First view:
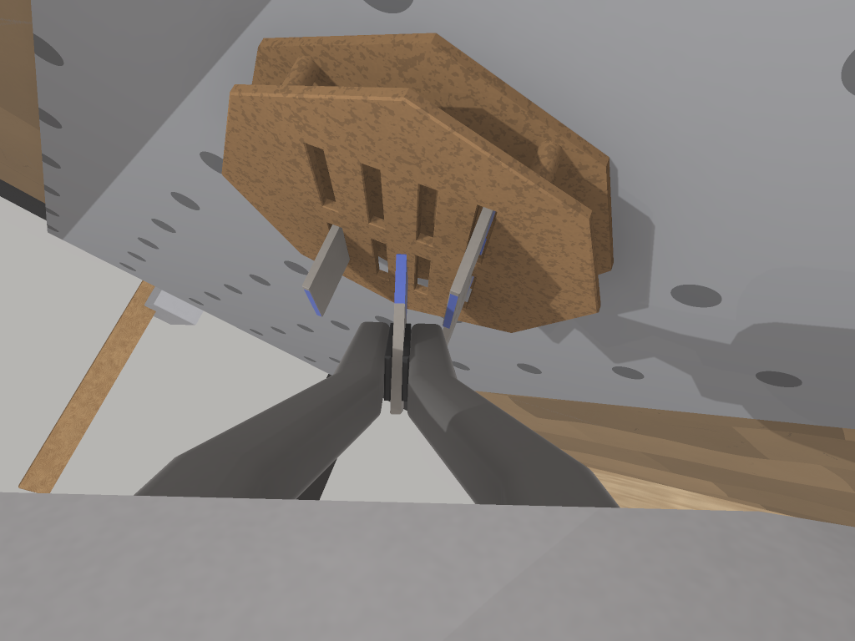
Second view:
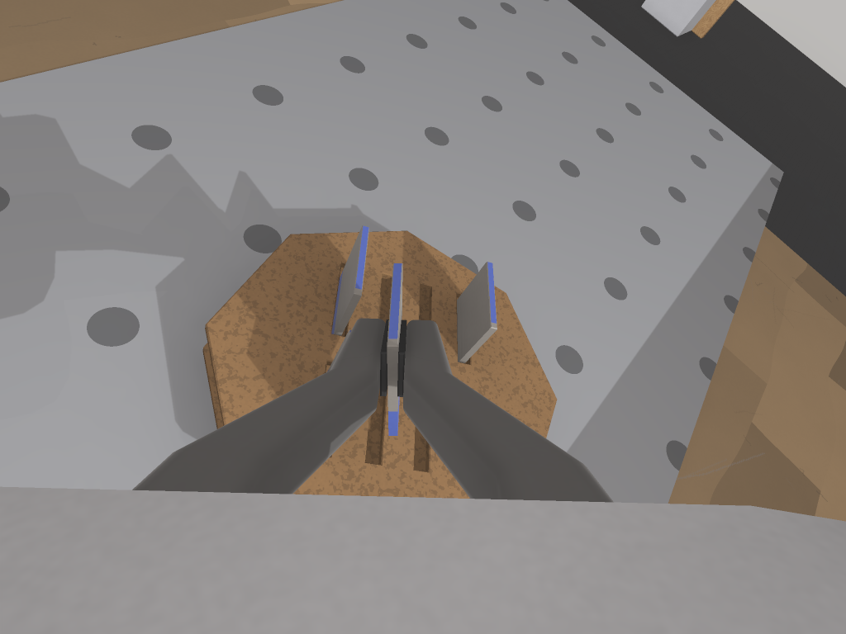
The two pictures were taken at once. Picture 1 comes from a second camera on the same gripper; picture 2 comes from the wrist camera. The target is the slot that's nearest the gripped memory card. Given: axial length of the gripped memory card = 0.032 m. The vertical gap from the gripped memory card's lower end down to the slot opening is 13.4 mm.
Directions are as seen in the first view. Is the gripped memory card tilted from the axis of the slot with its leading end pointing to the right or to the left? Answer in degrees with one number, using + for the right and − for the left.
-21
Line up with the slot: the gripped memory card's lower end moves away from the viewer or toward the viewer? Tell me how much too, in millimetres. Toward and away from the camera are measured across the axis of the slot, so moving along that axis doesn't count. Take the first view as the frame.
0.5 mm toward
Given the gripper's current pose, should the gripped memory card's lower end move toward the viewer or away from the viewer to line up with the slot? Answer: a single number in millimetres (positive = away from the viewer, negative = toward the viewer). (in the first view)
-0.5
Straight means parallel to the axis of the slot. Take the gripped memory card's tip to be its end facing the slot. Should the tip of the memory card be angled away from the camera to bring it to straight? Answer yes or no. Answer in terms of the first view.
yes
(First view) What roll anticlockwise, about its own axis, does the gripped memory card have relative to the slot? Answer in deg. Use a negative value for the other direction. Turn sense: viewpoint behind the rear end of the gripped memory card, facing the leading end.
-1
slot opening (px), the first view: (426, 218)
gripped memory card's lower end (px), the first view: (402, 268)
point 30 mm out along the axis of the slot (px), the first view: (375, 334)
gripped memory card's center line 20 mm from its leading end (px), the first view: (399, 357)
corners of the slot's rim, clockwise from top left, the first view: (419, 184), (437, 191), (431, 246), (416, 240)
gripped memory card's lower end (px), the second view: (395, 393)
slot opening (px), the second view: (377, 414)
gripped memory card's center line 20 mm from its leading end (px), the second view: (395, 340)
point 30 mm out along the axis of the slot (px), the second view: (418, 364)
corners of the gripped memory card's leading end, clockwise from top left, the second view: (393, 355), (401, 356), (397, 436), (388, 436)
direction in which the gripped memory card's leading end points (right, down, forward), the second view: [-0.04, 0.69, 0.72]
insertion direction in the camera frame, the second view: [-0.37, 0.52, 0.77]
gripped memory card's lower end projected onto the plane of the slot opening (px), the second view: (379, 413)
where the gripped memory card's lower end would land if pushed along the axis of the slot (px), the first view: (424, 218)
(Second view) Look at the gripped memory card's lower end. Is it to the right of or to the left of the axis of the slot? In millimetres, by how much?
0.5 mm right
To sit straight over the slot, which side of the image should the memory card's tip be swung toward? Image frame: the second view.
Left
